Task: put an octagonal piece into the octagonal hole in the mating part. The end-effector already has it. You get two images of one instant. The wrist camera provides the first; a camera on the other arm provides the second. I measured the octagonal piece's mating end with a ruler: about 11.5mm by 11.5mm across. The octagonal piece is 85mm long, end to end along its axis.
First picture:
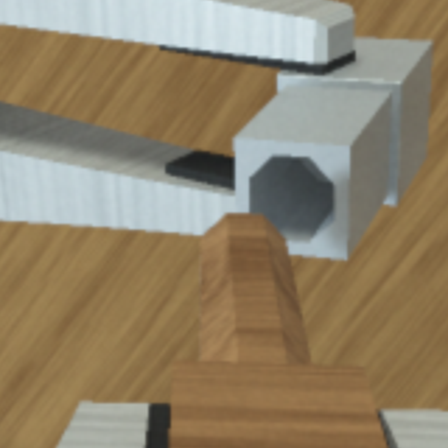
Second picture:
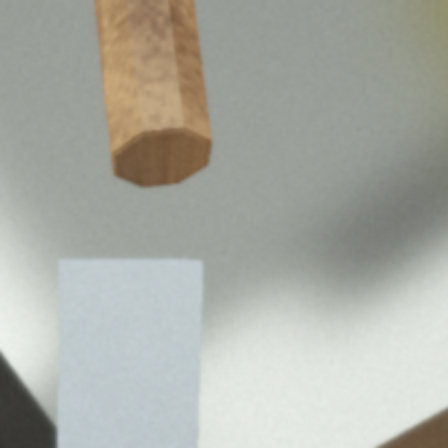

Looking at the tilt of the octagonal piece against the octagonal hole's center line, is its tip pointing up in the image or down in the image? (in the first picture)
down

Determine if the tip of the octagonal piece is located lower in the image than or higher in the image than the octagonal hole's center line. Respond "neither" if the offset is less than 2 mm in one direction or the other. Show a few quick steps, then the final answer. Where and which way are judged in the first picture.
Tip at x=242, y=254, octagonal hole at x=291, y=199
Gap along the axis ≈ 11.6 mm
Pushed straight in, it lands at x=267, y=222
Its miss has a component of 26.5 px down in the image
Scale that way ≈ 6.71 px/mm
Offset = 26.5 / 6.71 = 3.9 mm
So: lower

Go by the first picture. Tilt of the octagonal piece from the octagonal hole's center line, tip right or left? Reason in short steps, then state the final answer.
Tip at x=242, y=254
50 mm back along its center line: x=258, y=406
If it were straight, that would be at x=95, y=436
The difference has a component of 154.5 px right
At about 9.22 px/mm, that's 154.5 / 9.22 = 16.8 mm
Its rear end leans asin(16.8 / 50) = 20° that way, so its tip points left
So: left
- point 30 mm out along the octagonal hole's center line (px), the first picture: x=222, y=285
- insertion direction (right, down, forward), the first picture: [0.34, -0.52, 0.78]
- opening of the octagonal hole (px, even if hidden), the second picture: x=126, y=267
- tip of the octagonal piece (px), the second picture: x=161, y=161
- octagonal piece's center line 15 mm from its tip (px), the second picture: x=148, y=47
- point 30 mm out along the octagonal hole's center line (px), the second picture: x=129, y=3
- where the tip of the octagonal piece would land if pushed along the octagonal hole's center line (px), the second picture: x=160, y=264

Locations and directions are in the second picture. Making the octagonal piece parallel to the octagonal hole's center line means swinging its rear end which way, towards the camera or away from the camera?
towards

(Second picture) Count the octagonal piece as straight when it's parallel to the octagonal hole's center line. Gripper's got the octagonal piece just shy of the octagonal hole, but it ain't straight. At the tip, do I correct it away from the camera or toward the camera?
Away

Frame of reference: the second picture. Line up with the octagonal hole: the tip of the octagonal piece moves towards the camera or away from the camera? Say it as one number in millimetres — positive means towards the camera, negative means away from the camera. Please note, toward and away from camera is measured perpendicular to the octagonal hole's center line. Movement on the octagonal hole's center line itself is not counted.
-3.2
